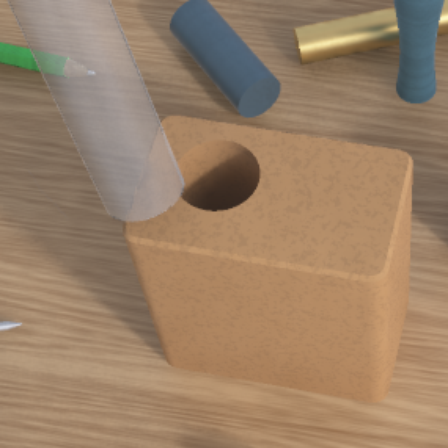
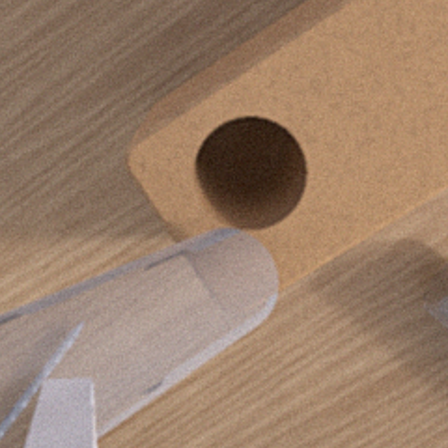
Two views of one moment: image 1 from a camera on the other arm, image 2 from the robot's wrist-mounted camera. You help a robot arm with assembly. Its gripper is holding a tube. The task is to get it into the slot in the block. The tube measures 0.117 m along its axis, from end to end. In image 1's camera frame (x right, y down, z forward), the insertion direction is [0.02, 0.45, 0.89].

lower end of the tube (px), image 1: (146,197)
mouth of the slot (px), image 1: (217,175)
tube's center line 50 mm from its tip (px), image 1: (69,22)
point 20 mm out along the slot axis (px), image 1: (207,126)
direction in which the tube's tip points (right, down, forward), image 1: [0.23, 0.67, 0.70]
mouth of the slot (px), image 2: (250,174)
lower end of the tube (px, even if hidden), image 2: (229,280)
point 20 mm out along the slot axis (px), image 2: (252,194)
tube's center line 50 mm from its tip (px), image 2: (112,343)
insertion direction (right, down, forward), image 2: [0.00, -0.35, 0.94]
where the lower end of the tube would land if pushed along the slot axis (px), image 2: (229,271)
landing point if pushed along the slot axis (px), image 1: (150,211)
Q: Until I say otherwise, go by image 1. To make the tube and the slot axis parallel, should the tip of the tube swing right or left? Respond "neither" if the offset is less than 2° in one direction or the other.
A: left
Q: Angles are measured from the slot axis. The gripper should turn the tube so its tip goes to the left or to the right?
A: So the tip goes to the left.
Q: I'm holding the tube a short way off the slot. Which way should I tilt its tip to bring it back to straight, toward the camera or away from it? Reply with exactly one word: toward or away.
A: away
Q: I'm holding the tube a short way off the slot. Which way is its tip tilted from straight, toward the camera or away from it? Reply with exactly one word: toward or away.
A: toward
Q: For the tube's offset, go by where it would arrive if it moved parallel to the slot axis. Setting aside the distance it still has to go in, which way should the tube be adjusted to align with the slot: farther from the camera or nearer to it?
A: Farther
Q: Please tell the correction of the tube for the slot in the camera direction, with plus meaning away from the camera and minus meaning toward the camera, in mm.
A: +6 mm
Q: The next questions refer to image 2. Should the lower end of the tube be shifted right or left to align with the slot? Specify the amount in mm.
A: right, 4 mm
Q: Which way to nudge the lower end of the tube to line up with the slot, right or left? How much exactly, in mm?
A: right, 4 mm
